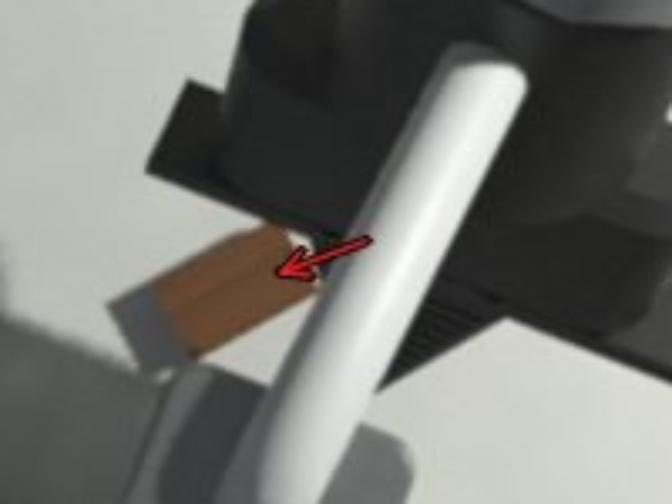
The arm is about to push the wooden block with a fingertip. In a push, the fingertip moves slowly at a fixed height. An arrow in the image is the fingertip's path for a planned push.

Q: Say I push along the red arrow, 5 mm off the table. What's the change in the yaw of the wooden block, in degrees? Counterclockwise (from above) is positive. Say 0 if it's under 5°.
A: 0
